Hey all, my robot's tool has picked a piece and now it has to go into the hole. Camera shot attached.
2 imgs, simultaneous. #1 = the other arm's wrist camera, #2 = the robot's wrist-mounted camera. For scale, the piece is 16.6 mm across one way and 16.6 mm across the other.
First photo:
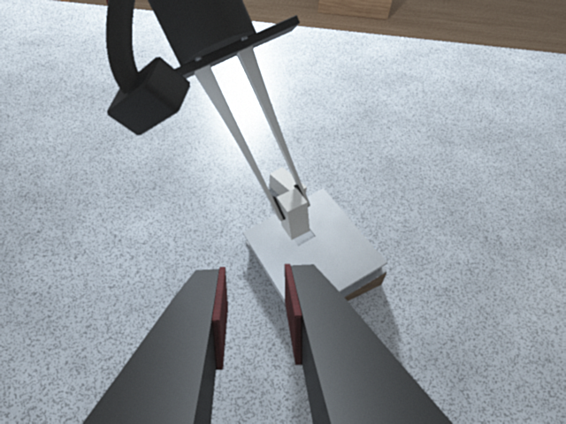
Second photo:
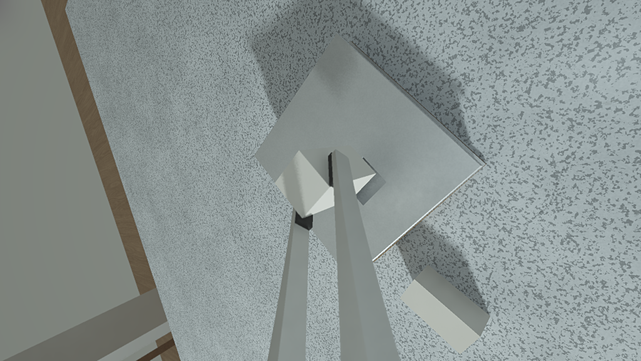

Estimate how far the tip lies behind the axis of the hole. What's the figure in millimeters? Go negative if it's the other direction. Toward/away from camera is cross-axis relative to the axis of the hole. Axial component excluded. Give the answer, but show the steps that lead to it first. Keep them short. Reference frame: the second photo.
The second photo: tip at [351, 172], hole at [362, 181]
The first photo: tip at [295, 228], hole at [301, 234]
Let g be the gap along the axis, d the offset away from the second photo's camera, and s the offset downward in the second photo
s ≈ -5.0 mm
In the second photo it looks 4.2 mm out along the axis: 0.43 g + 0.9 d + 0.03 s = 4.2
In the first photo it looks 5.4 mm out along the axis: 0.54 g - 0.18 d + 0.82 s = 5.4
Solving: g = 16.6 mm, d = -3.1 mm
So: -3.1
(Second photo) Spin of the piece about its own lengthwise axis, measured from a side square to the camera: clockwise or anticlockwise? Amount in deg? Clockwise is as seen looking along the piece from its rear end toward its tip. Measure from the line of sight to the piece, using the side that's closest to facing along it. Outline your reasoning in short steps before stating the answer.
Across its tip, its midline runs from [338, 158] to [363, 186]
Square to the camera, that would run from [346, 153] to [355, 190]
So it's rolled about 31° anticlockwise
So: anticlockwise, 31 degrees
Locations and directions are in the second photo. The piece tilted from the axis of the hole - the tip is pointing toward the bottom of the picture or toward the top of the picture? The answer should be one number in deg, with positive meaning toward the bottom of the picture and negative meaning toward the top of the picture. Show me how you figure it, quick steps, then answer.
Tip at [351, 172]
30 mm back along its center line: [311, 182]
If it were straight, that would be at [312, 178]
The difference has a component of 3.9 px toward the bottom of the picture
At about 2.82 px/mm, that's 3.9 / 2.82 = 1.4 mm
Its rear end leans asin(1.4 / 30) = 3° that way, so its tip points toward the top of the picture
So: -3
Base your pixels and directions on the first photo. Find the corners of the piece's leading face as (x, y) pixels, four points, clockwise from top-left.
[281, 225], [299, 216], [309, 230], [291, 240]
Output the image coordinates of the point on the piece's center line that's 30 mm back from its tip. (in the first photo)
[292, 204]
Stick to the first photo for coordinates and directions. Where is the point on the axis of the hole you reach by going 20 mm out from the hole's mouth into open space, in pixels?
[299, 220]
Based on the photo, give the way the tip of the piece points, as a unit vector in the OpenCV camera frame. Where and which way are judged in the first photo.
[0.11, 0.60, 0.79]
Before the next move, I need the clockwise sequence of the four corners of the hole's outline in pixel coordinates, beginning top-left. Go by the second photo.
[362, 156], [386, 182], [363, 205], [341, 180]
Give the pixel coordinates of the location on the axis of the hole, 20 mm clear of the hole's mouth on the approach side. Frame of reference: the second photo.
[343, 185]
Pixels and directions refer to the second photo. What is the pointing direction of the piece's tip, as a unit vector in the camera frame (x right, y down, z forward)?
[0.56, -0.14, 0.82]
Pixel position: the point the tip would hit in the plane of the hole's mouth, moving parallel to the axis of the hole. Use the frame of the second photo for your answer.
[366, 170]
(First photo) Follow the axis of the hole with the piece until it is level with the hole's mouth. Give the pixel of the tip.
[297, 239]
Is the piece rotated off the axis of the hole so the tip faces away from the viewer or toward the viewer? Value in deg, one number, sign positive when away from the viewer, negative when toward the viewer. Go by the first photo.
-2
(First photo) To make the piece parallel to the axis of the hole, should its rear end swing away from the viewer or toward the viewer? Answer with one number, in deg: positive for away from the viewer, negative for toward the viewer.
-2
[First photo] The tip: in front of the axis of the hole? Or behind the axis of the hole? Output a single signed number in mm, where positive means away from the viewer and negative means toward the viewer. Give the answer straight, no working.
-4.2
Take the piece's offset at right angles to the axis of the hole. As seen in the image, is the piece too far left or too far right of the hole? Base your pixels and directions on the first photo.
Too far left
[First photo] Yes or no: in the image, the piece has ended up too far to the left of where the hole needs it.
Yes
